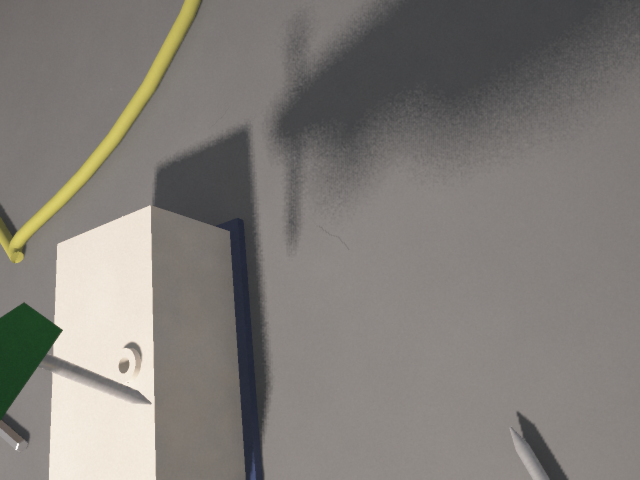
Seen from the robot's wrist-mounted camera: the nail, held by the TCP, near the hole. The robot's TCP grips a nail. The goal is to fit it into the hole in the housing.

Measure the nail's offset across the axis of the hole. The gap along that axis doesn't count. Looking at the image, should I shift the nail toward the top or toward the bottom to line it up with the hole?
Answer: Shift it toward the top of the image.
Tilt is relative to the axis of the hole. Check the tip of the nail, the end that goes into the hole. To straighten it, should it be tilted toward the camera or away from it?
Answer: Away from it
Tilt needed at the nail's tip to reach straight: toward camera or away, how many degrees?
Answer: Away, 8°
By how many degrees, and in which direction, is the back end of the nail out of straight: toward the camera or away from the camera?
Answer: 8°, away from the camera
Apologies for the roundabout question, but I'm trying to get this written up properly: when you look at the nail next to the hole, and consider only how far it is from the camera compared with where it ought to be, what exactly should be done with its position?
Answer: Move it farther from the camera
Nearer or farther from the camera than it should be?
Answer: nearer
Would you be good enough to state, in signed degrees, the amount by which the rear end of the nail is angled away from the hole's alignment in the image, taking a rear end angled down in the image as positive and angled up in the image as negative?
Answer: -19°
